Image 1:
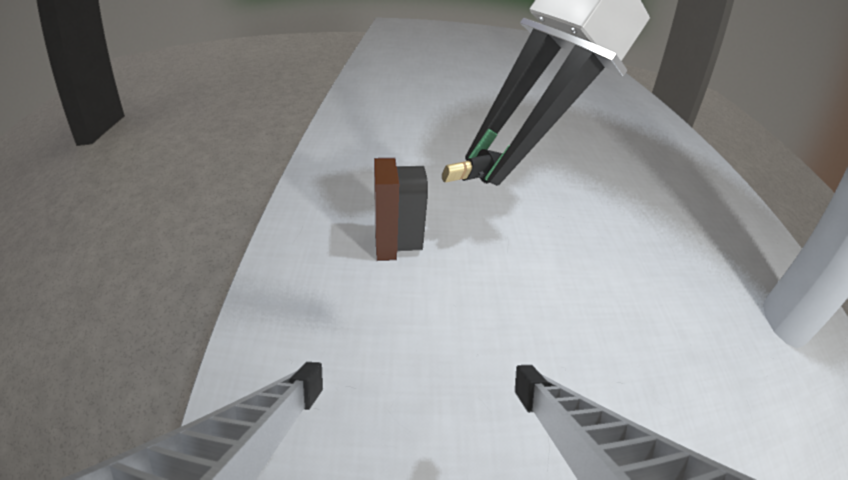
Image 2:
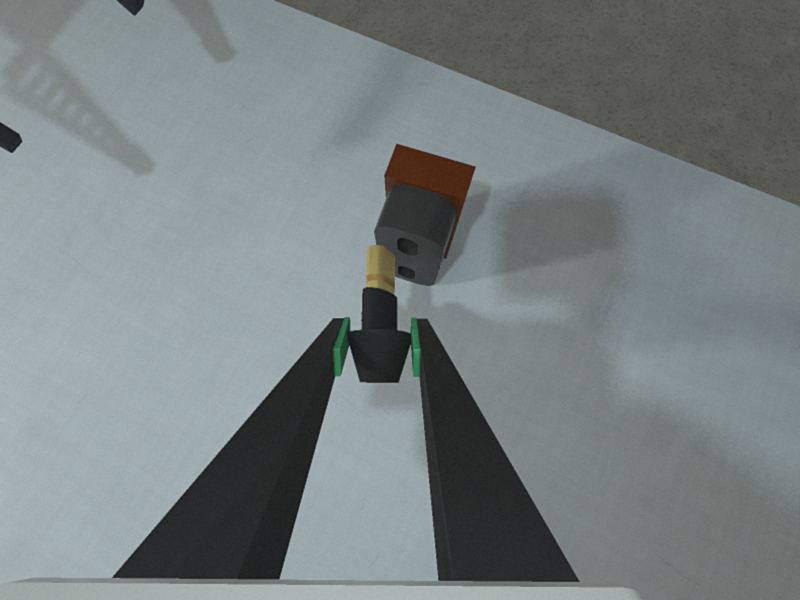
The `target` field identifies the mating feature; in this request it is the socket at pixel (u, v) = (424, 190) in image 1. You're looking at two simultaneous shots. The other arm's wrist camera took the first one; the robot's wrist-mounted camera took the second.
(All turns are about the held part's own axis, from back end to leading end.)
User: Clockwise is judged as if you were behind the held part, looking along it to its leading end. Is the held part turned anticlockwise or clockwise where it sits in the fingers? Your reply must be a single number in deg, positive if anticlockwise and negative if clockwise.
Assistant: 22
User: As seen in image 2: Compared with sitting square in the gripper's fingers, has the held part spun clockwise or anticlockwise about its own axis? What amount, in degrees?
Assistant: Anticlockwise, 22 deg
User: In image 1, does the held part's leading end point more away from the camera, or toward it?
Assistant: Toward
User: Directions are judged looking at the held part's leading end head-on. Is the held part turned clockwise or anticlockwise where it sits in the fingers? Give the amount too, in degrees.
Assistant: Clockwise, 22 deg
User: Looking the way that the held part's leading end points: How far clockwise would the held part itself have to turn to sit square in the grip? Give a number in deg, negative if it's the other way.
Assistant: 22
